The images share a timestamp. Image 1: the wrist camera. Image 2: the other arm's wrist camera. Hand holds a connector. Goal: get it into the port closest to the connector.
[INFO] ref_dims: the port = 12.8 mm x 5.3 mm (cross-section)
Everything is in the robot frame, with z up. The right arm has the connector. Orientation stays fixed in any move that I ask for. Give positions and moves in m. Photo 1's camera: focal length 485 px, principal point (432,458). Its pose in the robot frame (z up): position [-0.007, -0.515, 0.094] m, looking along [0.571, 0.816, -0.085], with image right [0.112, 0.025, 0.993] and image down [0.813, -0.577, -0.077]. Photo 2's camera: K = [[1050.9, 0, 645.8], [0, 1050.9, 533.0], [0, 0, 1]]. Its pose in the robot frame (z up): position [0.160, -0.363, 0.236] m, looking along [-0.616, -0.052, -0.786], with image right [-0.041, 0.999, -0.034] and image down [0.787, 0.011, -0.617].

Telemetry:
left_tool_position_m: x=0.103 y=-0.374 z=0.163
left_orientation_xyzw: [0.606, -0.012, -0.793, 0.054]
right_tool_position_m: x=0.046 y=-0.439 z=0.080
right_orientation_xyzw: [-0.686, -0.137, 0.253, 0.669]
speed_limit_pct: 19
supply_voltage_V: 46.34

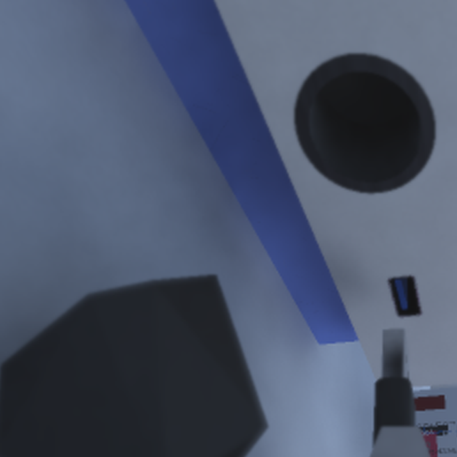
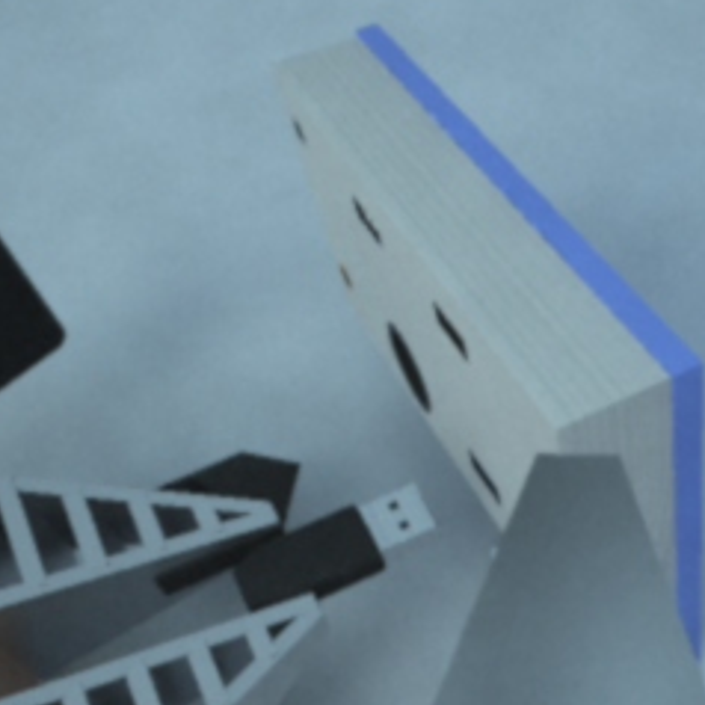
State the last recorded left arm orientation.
[0.606, -0.012, -0.793, 0.054]
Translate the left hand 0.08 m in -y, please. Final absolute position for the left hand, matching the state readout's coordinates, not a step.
x=0.103 y=-0.454 z=0.163
